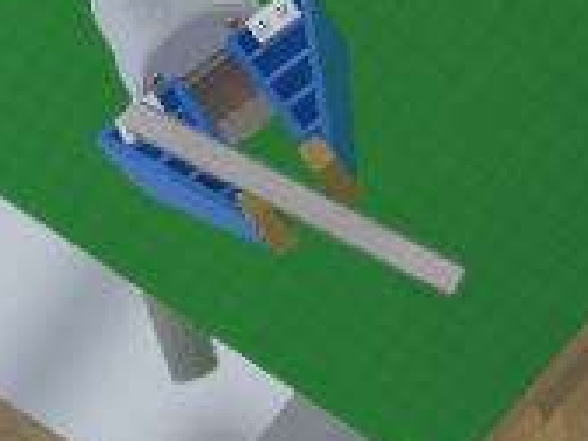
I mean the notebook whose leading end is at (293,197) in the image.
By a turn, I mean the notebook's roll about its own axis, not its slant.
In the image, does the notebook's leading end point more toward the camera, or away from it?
Toward
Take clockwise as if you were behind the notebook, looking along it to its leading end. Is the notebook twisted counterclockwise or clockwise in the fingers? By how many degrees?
Clockwise, 26°
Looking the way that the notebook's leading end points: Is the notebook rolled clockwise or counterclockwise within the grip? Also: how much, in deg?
Clockwise, 26°
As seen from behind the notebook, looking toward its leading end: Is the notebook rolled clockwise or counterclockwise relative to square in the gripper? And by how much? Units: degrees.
Clockwise, 26°
